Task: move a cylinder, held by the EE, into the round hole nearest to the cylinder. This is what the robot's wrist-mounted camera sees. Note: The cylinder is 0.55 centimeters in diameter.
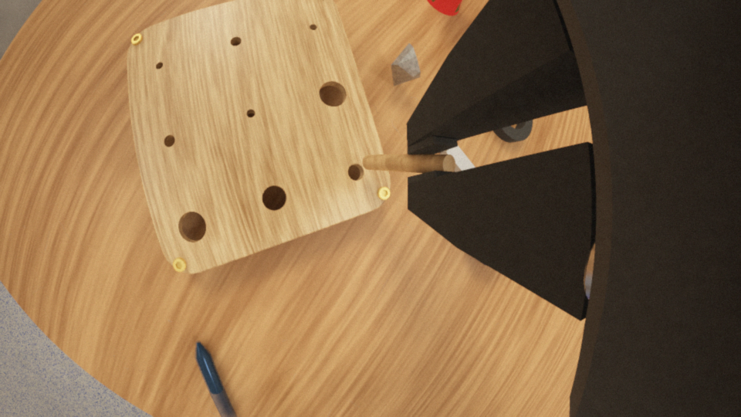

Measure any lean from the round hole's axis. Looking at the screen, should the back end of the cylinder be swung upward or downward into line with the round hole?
upward
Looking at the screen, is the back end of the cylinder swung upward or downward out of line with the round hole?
downward
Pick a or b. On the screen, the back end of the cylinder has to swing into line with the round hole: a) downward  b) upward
b
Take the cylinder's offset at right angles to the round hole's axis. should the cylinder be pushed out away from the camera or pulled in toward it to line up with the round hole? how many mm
pulled in toward the camera, 2.5 mm
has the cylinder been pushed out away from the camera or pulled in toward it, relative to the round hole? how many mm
pushed out away from the camera, 2.5 mm
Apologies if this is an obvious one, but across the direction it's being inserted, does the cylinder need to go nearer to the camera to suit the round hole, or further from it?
nearer
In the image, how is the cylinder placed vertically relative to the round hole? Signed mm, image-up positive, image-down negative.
+2.1 mm
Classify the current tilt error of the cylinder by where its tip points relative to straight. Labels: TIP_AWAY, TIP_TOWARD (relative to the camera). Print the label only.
TIP_TOWARD
